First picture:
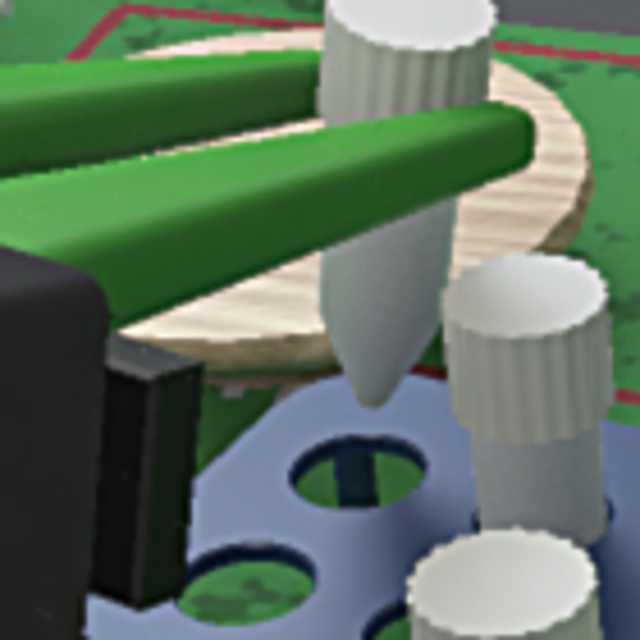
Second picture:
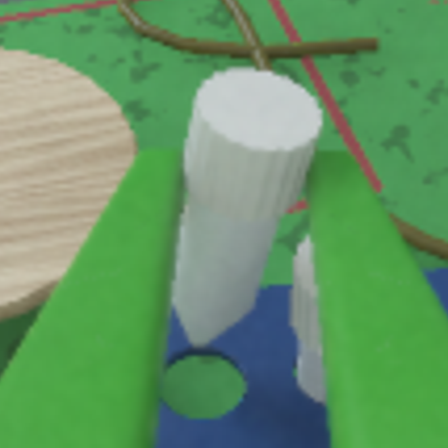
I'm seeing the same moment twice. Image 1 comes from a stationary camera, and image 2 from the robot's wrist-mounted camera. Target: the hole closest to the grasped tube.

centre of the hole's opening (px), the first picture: (358,471)
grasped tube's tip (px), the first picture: (371,399)
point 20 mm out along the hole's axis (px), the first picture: (340,323)
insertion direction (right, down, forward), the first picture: [-0.01, 0.83, 0.56]
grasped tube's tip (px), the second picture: (198,338)
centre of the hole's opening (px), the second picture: (201,381)
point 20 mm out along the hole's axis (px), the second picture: (198,313)
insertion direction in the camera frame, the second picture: [-0.02, 0.83, 0.55]
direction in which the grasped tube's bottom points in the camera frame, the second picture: [-0.20, 0.84, 0.50]
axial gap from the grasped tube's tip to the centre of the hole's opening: 7.3 mm
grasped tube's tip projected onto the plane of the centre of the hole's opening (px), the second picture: (199,362)
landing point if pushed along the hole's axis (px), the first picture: (377,452)

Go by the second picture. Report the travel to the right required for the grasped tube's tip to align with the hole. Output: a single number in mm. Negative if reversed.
0.2

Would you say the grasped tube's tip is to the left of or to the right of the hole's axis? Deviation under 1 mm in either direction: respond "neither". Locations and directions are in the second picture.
neither

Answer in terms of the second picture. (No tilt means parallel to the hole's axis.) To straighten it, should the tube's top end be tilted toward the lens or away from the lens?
Toward the lens, 1.9 degrees.

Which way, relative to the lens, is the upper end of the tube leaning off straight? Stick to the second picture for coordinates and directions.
Away from the lens

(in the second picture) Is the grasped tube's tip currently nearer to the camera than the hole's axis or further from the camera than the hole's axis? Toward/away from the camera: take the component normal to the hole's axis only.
further

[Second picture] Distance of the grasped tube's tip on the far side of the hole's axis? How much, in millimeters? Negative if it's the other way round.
4.3

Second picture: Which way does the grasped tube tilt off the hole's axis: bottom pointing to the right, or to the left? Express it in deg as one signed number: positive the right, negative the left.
-11.0

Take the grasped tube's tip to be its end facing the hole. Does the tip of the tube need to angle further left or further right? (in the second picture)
Further right

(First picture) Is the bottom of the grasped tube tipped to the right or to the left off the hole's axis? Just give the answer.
left

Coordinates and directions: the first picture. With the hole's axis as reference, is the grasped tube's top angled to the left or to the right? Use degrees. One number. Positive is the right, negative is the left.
9.9
